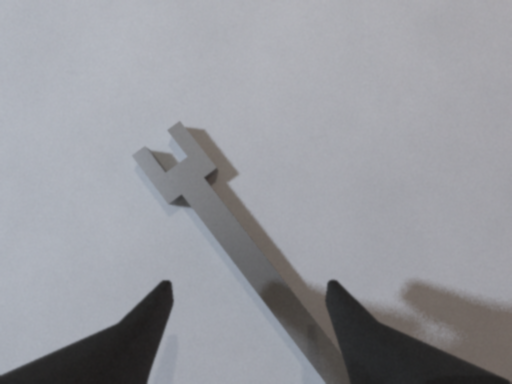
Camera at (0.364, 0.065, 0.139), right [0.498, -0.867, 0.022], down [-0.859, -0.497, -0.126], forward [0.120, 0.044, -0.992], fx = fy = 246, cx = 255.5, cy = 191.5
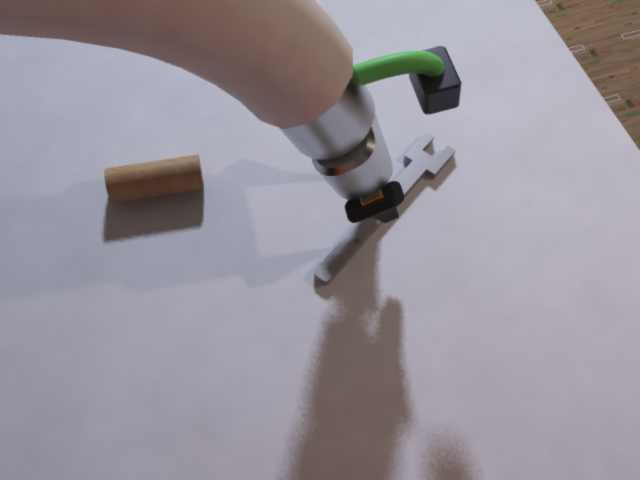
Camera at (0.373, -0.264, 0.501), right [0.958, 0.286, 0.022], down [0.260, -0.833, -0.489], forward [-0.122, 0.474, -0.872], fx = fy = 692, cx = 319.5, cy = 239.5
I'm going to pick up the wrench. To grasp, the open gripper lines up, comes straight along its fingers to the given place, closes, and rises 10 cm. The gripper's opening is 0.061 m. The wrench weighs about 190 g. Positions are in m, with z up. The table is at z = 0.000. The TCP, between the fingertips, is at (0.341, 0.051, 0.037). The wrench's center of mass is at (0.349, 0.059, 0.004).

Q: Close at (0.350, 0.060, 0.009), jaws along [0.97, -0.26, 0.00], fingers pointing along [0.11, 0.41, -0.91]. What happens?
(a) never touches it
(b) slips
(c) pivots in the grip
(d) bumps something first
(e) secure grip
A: e
